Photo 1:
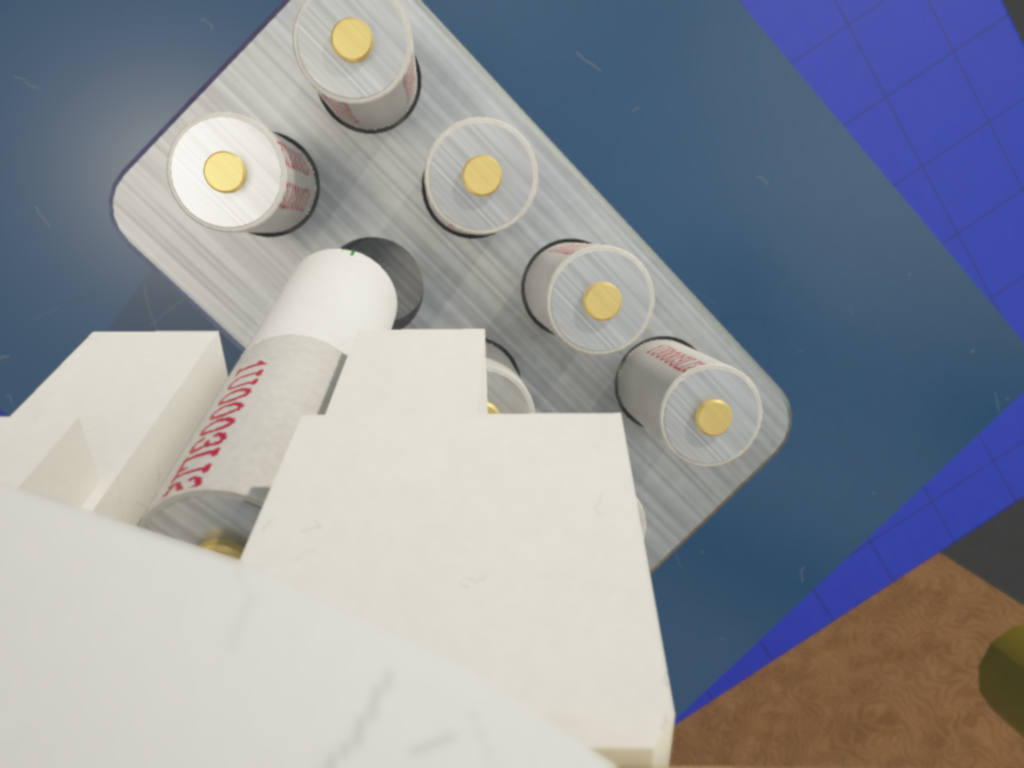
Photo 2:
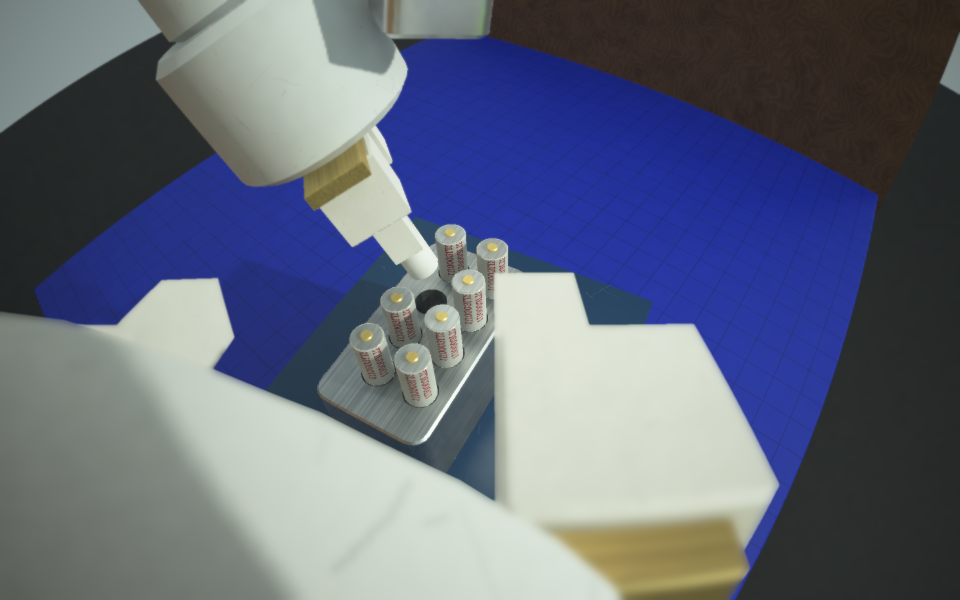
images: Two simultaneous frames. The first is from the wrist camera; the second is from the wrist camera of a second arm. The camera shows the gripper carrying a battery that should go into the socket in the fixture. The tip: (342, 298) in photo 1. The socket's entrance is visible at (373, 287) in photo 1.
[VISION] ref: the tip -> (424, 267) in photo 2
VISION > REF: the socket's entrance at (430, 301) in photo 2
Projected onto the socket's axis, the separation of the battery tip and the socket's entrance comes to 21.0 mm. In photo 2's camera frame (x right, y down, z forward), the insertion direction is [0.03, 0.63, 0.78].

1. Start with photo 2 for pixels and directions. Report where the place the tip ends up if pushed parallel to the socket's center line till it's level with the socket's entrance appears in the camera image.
(429, 298)
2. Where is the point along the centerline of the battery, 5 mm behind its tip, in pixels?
(419, 260)
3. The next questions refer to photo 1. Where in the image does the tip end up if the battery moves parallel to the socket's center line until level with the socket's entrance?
(357, 288)
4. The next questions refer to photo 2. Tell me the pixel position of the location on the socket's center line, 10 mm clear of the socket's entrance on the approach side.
(428, 287)
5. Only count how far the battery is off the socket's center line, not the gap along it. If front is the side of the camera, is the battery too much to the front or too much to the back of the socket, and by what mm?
Too much to the back, 2.4 mm.
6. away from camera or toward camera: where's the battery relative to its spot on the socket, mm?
away from camera, 2.4 mm
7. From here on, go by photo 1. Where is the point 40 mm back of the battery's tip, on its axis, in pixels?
(259, 484)
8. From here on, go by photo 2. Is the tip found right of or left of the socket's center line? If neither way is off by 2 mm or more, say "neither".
neither
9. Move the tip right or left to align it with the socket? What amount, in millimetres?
Right, 0.4 mm
